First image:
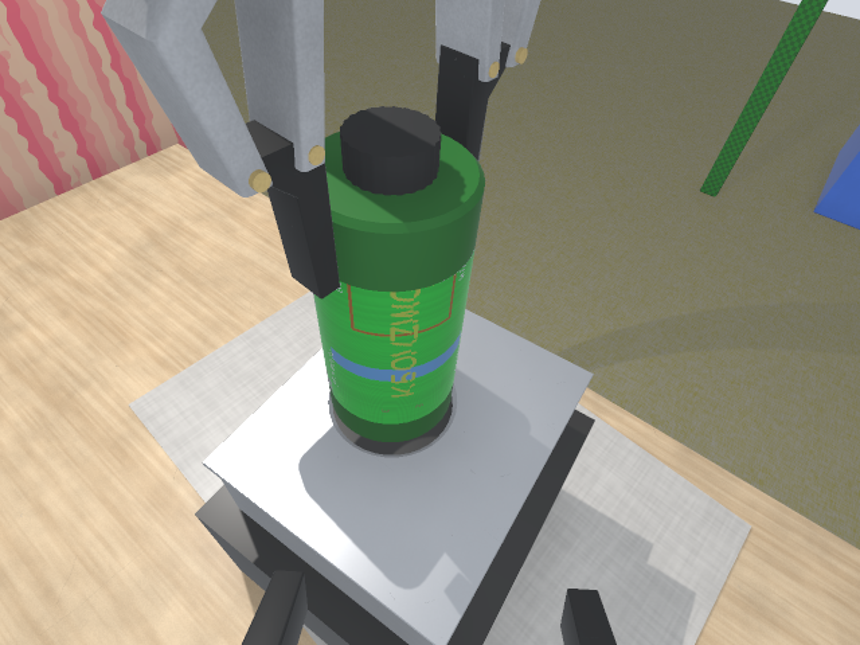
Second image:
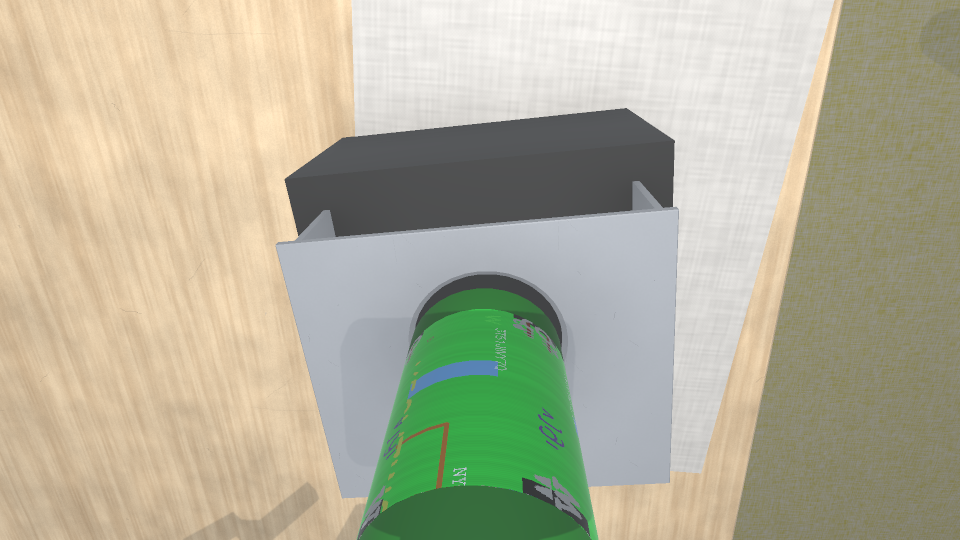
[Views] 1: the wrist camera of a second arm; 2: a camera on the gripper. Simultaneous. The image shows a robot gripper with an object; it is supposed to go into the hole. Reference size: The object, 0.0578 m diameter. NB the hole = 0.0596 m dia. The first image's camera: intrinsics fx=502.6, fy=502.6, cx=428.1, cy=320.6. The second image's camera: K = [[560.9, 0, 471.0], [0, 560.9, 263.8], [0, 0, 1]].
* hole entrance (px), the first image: [393, 397]
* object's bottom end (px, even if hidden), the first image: [391, 389]
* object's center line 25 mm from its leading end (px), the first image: [391, 358]
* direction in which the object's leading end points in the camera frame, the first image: [-0.05, 0.66, 0.75]
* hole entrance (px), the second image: [487, 344]
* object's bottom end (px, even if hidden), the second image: [485, 353]
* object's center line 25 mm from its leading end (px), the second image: [483, 392]
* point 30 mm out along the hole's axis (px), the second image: [485, 388]
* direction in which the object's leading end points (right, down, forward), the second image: [0.04, -0.39, 0.92]
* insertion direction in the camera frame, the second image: [0.05, -0.39, 0.92]
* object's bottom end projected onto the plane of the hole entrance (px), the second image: [485, 343]
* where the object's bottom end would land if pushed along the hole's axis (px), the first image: [391, 398]
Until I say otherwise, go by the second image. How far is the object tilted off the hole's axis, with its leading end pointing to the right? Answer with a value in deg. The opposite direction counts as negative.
0
